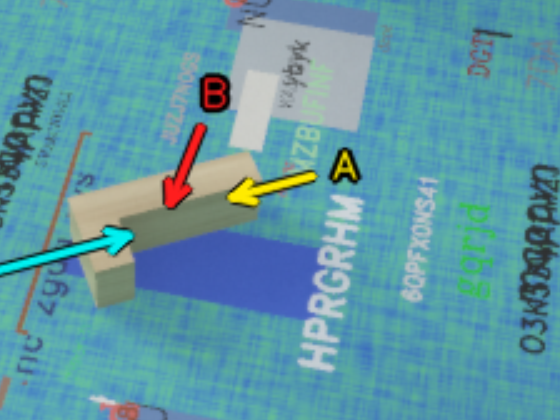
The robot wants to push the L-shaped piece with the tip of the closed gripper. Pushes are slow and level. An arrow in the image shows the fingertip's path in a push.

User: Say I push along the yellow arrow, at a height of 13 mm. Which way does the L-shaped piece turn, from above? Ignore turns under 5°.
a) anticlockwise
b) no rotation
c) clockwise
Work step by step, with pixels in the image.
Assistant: The push goes from [312, 176] to [232, 197].
In the image, it goes mostly left.
The center of mass is at [152, 220].
The push's line passes through the center of mass.
Pushing left, through the center of mass, slides it with almost no turn.
Answer: b
